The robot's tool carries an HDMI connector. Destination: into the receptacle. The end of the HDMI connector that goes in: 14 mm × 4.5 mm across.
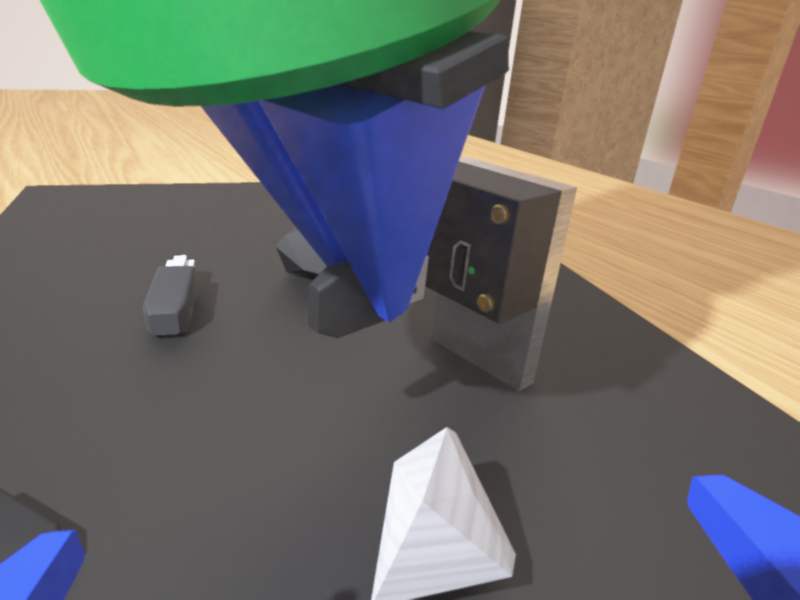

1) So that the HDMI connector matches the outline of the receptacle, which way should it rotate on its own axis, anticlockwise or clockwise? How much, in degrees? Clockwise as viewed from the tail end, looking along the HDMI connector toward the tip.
1° anticlockwise
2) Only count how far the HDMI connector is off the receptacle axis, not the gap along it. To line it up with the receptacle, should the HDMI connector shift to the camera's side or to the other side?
the other side
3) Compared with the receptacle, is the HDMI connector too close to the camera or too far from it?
Too close
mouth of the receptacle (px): (459, 264)
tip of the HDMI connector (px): (421, 274)
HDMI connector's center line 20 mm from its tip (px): (370, 290)
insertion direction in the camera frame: [0.74, -0.25, 0.63]
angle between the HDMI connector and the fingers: 70°
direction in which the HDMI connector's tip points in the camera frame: [0.74, -0.25, 0.63]
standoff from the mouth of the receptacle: 18 mm
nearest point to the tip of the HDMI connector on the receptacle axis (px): (420, 277)
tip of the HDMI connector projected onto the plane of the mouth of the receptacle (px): (460, 262)
